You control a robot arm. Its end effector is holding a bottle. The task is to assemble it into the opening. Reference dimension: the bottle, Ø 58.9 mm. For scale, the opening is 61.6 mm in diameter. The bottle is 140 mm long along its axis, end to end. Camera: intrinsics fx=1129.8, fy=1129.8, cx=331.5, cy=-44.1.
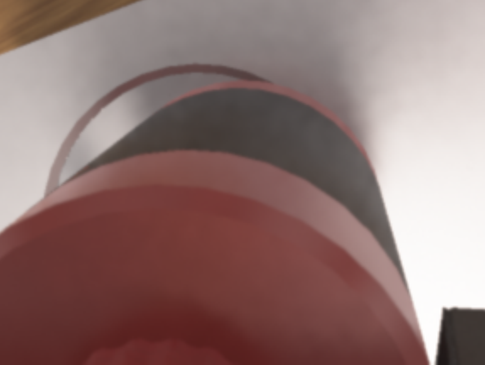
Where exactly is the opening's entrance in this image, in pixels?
[197, 219]

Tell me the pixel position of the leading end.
[244, 219]

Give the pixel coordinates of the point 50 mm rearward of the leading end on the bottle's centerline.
[224, 281]

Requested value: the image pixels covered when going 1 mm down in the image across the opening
4.8

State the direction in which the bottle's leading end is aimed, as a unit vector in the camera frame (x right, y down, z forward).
[-0.01, 0.03, 1.00]

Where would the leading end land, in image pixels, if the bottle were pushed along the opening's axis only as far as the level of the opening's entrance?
[244, 219]

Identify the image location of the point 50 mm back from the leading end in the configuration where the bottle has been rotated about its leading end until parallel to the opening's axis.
[224, 281]

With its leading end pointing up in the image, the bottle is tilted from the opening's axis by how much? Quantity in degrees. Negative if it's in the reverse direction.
0

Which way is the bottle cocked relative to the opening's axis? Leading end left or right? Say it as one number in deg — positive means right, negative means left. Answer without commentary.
0

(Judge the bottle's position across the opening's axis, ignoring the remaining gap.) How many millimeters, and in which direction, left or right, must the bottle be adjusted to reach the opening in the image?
9.8 mm, left

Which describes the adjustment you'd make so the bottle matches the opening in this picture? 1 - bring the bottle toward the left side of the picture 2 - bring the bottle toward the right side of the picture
1
